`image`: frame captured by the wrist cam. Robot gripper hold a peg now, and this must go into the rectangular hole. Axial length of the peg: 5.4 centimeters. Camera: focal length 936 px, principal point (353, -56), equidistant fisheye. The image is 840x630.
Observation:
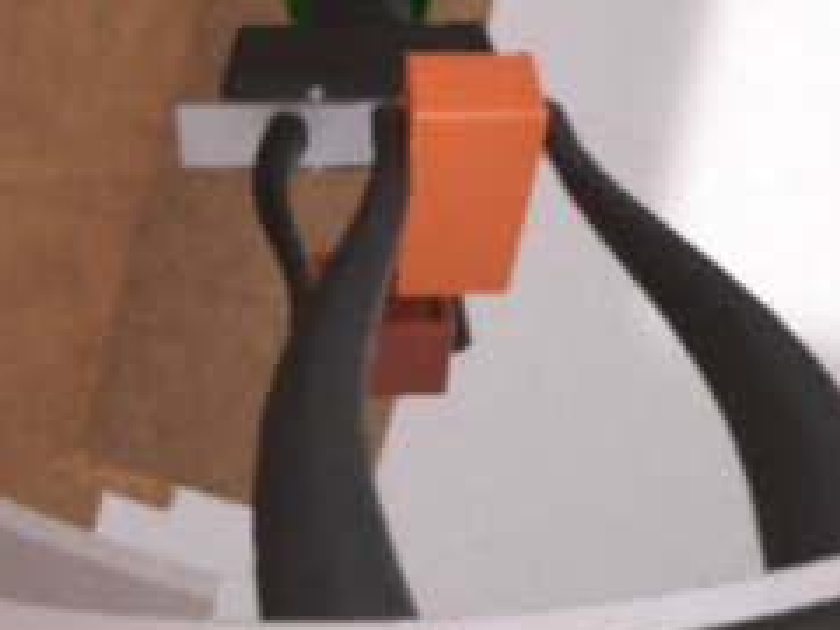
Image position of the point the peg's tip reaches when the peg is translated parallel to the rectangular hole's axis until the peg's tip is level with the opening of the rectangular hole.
(445, 300)
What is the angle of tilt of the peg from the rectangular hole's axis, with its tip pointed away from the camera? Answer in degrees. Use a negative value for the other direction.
+5.2
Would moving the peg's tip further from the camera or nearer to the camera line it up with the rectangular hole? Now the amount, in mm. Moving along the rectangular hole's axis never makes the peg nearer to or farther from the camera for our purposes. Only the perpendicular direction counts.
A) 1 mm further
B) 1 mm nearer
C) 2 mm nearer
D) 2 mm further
D
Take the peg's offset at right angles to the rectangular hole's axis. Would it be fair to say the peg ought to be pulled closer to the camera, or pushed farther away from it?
pushed
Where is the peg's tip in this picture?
(448, 266)
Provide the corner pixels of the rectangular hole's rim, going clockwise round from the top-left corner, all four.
(321, 258), (436, 255), (443, 321), (321, 324)
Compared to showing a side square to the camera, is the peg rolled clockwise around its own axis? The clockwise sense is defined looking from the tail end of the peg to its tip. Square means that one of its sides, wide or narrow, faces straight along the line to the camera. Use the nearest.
No
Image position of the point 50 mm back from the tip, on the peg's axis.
(473, 98)
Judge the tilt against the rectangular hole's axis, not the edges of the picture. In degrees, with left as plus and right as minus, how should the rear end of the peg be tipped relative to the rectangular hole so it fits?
+1.7°
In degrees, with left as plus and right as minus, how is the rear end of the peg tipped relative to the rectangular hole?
-1.7°
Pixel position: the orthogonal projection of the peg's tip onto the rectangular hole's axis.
(381, 255)
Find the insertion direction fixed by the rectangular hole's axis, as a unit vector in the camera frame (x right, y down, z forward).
[0.01, 0.87, 0.49]
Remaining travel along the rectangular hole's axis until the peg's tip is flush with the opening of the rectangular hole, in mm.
12 mm
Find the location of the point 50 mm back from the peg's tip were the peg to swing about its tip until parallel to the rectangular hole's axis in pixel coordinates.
(464, 81)
